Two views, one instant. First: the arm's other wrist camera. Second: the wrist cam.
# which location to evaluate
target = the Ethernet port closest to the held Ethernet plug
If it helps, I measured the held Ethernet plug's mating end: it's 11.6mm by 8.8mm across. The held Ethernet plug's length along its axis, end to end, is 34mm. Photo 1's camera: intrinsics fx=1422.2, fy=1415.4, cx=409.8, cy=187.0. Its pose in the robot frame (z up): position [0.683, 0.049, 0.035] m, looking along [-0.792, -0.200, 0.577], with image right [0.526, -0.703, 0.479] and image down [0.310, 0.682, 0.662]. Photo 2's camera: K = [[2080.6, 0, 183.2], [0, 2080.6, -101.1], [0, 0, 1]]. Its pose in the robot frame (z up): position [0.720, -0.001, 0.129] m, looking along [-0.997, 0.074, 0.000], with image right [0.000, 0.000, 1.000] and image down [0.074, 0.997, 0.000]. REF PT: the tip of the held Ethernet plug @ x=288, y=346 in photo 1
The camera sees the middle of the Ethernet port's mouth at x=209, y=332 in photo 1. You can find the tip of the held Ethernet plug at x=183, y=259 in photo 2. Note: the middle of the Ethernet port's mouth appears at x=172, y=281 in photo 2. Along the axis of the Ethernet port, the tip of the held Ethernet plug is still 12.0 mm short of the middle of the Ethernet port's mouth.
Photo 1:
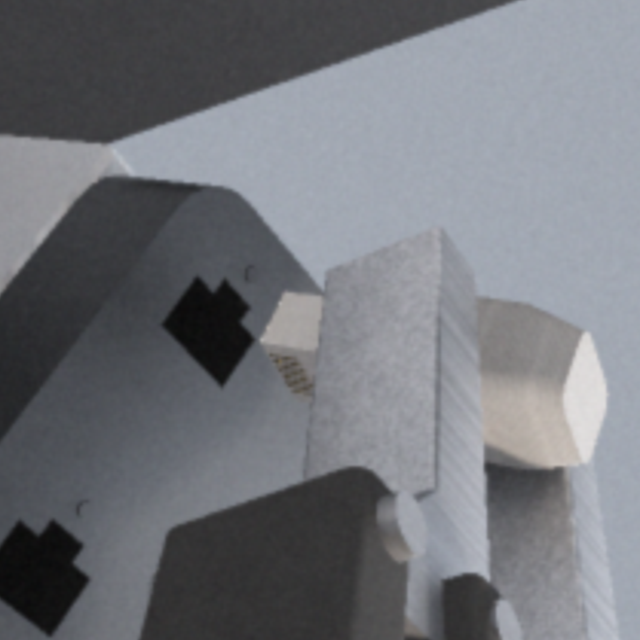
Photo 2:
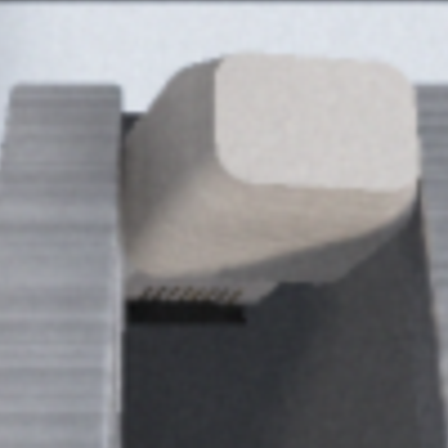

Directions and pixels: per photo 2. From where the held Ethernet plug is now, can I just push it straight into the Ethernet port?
Not yet. Tilt the held Ethernet plug's back end 15° left and 10° toward the bottom of the picture, pivoting on its tip. Move the held Ethernet plug 0.9 mm left and 0.8 mm toward the bottom of the picture. Then guide it straight in.
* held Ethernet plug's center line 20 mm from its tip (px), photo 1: x=456, y=375
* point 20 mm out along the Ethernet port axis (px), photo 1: x=330, y=359
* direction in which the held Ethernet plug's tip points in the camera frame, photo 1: [-0.90, -0.10, 0.42]
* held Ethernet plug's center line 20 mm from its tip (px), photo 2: x=255, y=184
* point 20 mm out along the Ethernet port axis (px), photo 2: x=171, y=261
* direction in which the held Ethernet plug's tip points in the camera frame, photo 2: [-0.26, 0.42, 0.87]
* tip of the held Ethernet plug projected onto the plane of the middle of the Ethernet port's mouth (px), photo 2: x=183, y=271
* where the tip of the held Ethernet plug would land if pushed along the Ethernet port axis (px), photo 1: x=218, y=331
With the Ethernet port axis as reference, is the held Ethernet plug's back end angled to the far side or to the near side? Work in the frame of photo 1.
far side
